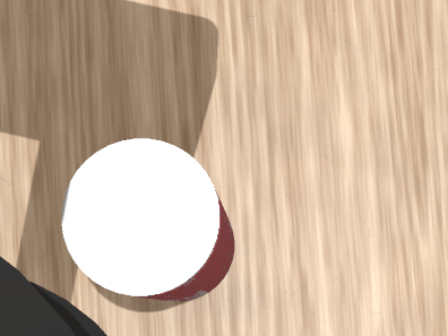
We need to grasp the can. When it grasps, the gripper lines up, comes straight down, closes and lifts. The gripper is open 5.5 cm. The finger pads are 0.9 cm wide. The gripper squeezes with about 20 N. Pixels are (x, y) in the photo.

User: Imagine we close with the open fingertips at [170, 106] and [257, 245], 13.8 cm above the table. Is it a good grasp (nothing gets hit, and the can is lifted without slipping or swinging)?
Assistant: No.
